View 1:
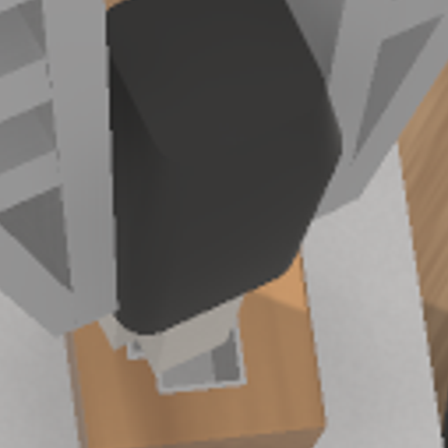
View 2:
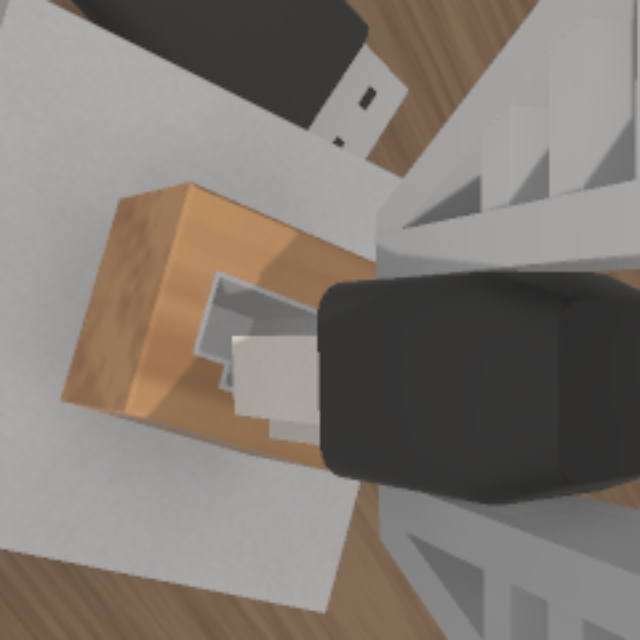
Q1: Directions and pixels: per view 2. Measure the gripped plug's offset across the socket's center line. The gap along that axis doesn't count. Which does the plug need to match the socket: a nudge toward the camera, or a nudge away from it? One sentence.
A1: It needs a nudge away from the camera.

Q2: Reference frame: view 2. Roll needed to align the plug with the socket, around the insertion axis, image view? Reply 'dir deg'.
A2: cw 19

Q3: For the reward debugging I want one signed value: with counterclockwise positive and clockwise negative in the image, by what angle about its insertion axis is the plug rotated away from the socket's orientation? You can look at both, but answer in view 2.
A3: 19°

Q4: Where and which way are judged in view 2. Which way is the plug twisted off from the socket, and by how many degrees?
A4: Counterclockwise, 19°

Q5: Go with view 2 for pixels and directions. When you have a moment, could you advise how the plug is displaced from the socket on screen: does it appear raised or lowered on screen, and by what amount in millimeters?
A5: Lowered, 3.4 mm

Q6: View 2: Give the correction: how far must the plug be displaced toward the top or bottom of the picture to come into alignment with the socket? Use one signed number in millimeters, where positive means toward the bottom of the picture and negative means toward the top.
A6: -3.4 mm
